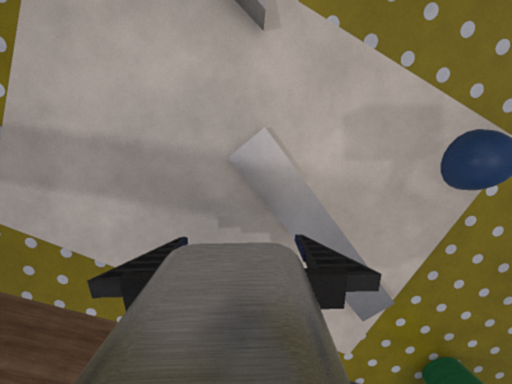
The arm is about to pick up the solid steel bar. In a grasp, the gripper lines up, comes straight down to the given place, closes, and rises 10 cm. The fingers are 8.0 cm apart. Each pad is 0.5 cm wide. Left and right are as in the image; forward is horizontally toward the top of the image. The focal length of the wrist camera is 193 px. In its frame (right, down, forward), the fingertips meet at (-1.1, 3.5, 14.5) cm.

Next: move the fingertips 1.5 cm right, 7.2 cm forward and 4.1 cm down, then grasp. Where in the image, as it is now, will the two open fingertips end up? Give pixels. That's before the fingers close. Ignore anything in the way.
(213, 140) and (306, 138)

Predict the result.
It slips out as the fingers close.

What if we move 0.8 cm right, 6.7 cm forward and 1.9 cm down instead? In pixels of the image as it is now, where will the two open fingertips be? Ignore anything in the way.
(199, 146) and (304, 145)

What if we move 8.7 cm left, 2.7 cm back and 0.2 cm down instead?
(80, 270) and (182, 268)
